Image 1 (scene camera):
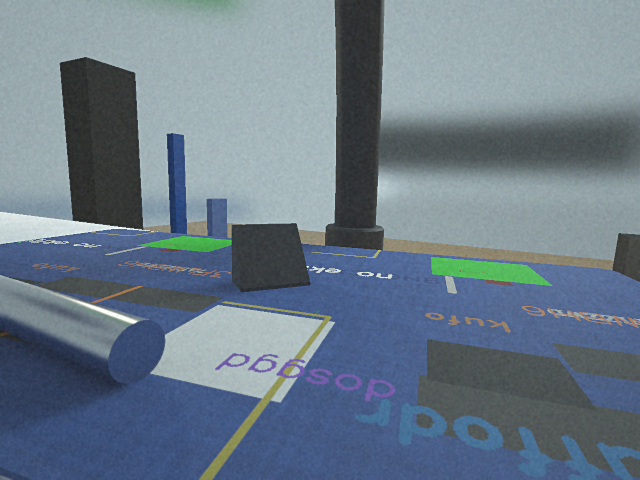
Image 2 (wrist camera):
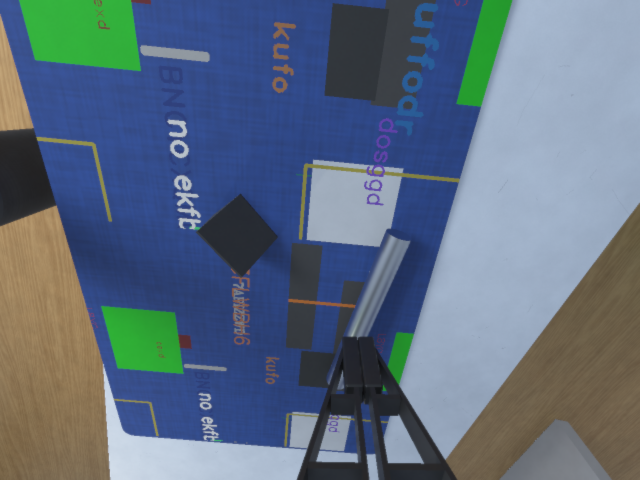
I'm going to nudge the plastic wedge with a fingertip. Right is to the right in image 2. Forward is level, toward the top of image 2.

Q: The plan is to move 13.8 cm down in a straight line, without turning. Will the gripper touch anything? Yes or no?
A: No
